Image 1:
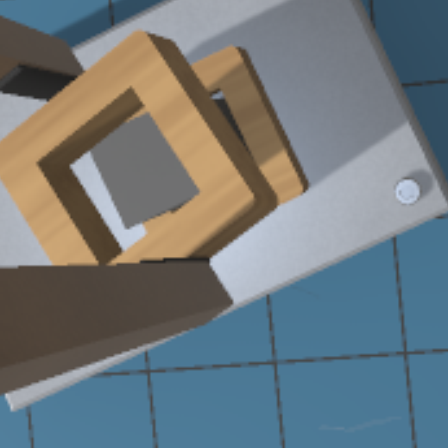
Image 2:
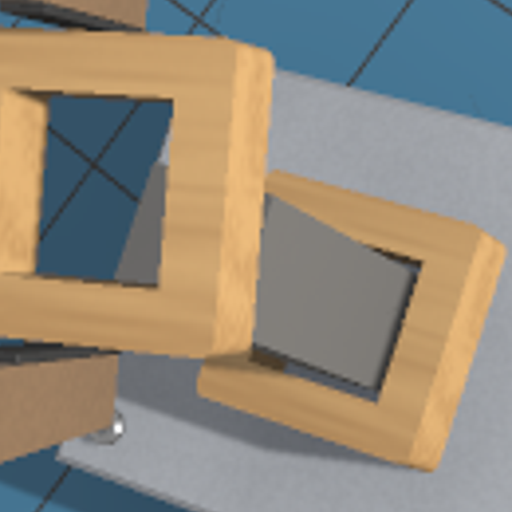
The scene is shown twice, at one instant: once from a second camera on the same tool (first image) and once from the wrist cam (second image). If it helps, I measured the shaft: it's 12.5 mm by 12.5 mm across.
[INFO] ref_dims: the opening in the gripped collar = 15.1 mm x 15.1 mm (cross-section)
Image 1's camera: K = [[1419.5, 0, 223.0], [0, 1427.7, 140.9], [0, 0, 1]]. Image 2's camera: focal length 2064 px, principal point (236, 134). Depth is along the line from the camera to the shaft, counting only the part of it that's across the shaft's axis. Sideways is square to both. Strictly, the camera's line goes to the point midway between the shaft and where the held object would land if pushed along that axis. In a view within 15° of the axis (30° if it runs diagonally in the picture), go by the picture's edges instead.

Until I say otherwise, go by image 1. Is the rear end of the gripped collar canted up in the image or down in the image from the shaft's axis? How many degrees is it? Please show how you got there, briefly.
Leading end at (147, 179)
10 mm back along its center line: (112, 176)
If it were straight, that would be at (128, 185)
The difference has a component of 8.2 px up in the image
At about 8.73 px/mm, that's 8.2 / 8.73 = 0.9 mm
Its rear end leans asin(0.9 / 10) = 5° that way, so its leading end points down in the image
=> Up, 5 deg

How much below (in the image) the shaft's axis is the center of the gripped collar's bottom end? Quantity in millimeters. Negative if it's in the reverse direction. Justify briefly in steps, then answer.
Leading end at (147, 179), shaft at (147, 165)
Gap along the axis ≈ 10.8 mm
Pushed straight on, it lands at (166, 174)
Its miss has a component of 8.4 px down in the image
Scale that way ≈ 7.76 px/mm
Offset = 8.4 / 7.76 = 1.1 mm
=> 1.1

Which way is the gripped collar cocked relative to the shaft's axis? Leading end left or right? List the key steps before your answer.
Leading end at (147, 179)
10 mm back along its center line: (112, 176)
If it were straight, that would be at (128, 185)
The difference has a component of 15.8 px left
At about 8.46 px/mm, that's 15.8 / 8.46 = 1.9 mm
Its rear end leans asin(1.9 / 10) = 11° that way, so its leading end points right
=> Right

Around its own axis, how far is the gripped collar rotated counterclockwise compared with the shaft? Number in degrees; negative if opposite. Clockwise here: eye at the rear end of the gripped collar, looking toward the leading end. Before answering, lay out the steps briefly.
Across its leading end, its midline runs from (94, 97) to (202, 265)
Matched to the shaft, that would run from (109, 87) to (186, 274)
So it's rolled about 11° counterclockwise
=> 11

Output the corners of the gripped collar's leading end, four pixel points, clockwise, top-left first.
(20, 157), (170, 35), (283, 203), (124, 324)

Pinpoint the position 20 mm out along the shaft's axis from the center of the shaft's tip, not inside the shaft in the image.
(109, 175)

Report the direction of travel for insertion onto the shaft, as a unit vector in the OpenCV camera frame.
[0.17, -0.04, 0.98]

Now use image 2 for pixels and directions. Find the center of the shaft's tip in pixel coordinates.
(190, 245)

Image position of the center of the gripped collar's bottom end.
(124, 190)

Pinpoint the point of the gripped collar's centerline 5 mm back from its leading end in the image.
(99, 188)

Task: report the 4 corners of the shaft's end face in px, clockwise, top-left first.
(153, 161), (273, 195), (228, 332), (108, 293)

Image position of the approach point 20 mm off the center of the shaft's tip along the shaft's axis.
(80, 194)

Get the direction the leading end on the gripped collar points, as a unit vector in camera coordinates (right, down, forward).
[0.35, 0.06, 0.93]

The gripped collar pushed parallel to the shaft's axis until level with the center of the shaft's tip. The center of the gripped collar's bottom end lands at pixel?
(181, 218)

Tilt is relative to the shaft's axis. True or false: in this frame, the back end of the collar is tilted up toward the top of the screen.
False
